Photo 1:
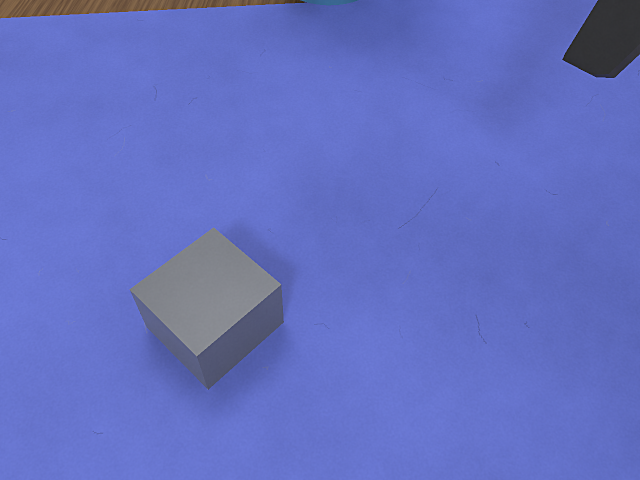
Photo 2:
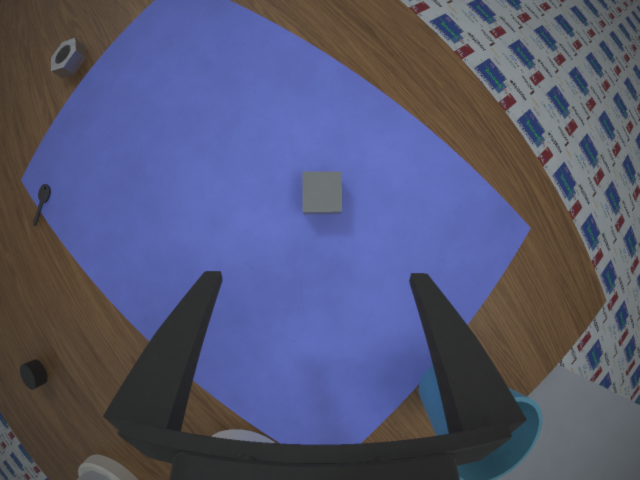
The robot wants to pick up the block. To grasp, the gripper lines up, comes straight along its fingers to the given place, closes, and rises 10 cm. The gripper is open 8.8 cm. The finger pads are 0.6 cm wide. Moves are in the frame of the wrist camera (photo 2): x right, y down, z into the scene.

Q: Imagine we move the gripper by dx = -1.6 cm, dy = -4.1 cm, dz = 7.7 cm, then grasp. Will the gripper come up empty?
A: Yes

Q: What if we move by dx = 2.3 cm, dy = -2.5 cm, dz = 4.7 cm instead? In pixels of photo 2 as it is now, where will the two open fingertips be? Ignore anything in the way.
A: (281, 225) and (422, 227)

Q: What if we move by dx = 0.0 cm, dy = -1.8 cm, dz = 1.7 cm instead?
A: (231, 235) and (401, 237)

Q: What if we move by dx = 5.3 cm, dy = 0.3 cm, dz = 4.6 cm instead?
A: (332, 271) and (466, 270)

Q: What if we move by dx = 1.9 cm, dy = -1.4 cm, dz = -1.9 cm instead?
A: (250, 245) and (464, 246)
